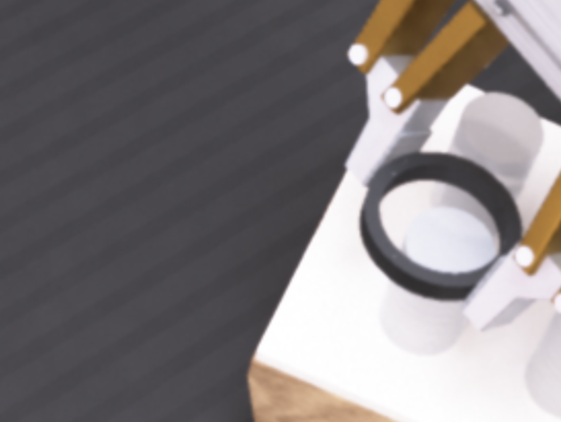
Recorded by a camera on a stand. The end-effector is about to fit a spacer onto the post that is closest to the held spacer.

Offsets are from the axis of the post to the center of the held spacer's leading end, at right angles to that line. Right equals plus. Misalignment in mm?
-4 mm

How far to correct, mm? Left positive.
-4 mm
